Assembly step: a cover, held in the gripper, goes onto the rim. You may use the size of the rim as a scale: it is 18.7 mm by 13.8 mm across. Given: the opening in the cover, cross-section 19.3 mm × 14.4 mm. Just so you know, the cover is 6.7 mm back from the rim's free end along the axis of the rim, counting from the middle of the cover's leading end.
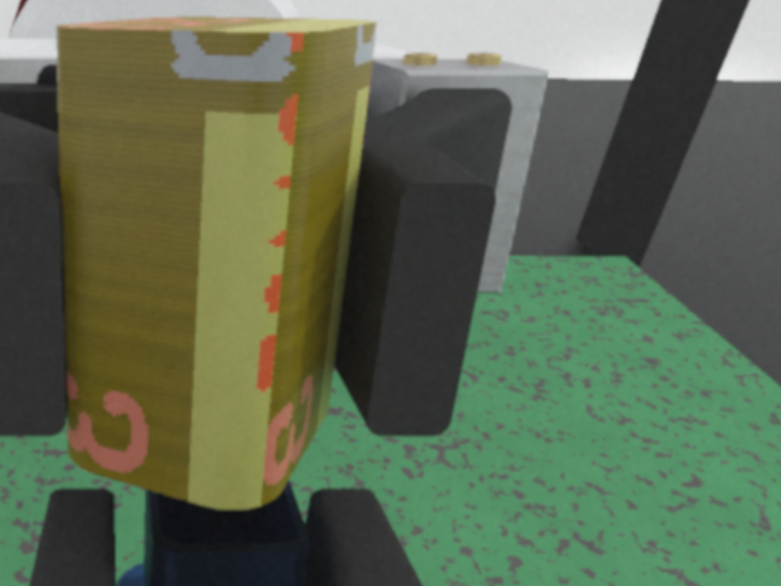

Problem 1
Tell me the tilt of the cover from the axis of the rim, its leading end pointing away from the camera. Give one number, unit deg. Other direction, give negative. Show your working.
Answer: If it were straight, the cover would be seen about 60° from end-on
It's seen about 61° from end-on
Its rear end leans 61 - 60 = 1° away from the camera, so its leading end points towards the camera
So: -1
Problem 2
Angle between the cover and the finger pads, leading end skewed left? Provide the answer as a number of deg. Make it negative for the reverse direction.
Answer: 0
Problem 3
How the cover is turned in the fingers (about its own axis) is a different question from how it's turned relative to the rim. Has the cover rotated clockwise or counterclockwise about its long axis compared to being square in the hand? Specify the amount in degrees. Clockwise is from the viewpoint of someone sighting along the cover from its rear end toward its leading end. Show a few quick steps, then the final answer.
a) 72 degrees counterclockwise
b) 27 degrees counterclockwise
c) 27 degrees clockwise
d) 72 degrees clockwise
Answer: Across its leading end, its midline runs from (112, 405) to (306, 452)
Square in the fingers, that would run from (100, 427) to (307, 427)
So it's rolled about 27° clockwise
So: c
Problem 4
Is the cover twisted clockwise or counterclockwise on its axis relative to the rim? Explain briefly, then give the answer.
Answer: Across its leading end, its midline runs from (112, 405) to (306, 452)
Matched to the rim, that would run from (100, 427) to (307, 427)
So it's rolled about 27° clockwise
So: Clockwise
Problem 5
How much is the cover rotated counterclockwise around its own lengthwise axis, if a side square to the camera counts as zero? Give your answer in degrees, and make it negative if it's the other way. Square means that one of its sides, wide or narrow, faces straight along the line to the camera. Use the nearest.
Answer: -20
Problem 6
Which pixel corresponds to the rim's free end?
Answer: (220, 489)
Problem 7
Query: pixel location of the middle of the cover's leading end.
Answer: (204, 427)
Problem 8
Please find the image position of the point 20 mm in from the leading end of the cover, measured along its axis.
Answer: (215, 214)
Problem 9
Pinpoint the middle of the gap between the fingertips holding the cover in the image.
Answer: (222, 318)
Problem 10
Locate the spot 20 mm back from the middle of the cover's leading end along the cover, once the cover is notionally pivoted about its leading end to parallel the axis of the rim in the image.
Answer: (215, 215)
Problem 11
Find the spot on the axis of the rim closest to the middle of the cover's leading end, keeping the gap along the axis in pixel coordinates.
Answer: (224, 428)
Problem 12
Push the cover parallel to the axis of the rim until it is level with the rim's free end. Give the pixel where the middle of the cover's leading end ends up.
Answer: (200, 488)
